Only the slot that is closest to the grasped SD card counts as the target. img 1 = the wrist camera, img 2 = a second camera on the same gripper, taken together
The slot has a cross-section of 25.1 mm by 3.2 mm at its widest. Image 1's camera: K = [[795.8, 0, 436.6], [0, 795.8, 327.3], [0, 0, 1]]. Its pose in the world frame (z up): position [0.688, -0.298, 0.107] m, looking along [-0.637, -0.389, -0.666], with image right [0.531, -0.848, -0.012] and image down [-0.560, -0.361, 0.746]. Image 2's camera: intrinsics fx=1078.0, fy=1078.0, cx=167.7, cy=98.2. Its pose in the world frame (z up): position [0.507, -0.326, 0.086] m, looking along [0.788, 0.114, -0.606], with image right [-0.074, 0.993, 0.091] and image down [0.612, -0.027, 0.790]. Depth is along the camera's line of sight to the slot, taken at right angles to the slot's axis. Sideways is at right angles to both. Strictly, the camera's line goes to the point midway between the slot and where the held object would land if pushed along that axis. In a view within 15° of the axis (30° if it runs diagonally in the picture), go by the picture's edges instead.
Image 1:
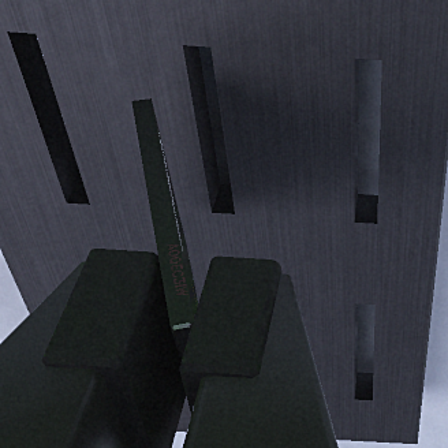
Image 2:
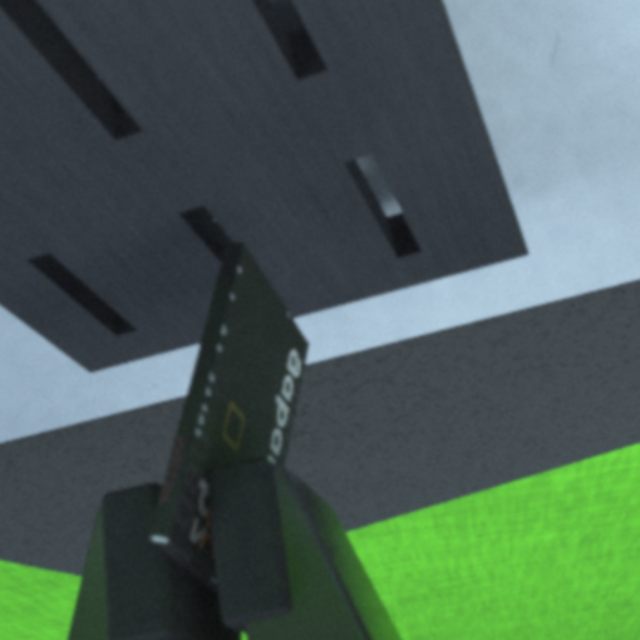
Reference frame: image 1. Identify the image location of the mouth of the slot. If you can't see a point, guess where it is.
x=211, y=137

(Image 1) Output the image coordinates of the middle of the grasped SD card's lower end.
x=161, y=178

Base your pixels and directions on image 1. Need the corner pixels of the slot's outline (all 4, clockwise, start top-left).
x=182, y=45, x=210, y=47, x=235, y=214, x=211, y=212

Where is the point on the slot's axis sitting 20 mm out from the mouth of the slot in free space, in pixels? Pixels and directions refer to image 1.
x=174, y=243

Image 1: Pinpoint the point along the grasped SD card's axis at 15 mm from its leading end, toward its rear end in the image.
x=178, y=270

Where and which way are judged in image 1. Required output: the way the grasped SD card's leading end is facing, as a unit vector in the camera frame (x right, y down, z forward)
[-0.31, -0.79, 0.53]

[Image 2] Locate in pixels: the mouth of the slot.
x=229, y=255

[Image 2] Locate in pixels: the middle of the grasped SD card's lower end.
x=271, y=294

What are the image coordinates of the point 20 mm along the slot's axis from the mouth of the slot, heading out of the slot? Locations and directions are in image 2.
x=252, y=413

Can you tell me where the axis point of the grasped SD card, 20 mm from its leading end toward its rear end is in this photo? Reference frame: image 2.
x=232, y=462

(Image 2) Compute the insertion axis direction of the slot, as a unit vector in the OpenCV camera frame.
[-0.09, -0.79, 0.61]

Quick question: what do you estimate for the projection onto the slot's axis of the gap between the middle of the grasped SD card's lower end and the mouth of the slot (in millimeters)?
7.3

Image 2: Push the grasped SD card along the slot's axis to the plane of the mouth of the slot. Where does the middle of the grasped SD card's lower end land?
x=262, y=240

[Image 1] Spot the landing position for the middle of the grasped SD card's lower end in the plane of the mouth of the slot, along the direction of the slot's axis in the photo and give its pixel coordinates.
x=175, y=143

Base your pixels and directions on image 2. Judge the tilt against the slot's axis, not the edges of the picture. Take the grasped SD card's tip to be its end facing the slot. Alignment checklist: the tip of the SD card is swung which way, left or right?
right

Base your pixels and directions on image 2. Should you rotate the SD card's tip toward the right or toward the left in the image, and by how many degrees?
Toward the left, 20°

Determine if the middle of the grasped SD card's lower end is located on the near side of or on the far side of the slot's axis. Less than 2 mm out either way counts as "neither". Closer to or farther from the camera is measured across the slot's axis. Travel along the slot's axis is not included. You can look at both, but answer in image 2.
Near side

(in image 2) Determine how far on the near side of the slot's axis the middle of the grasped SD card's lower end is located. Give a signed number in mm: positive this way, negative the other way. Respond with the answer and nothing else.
+2.5
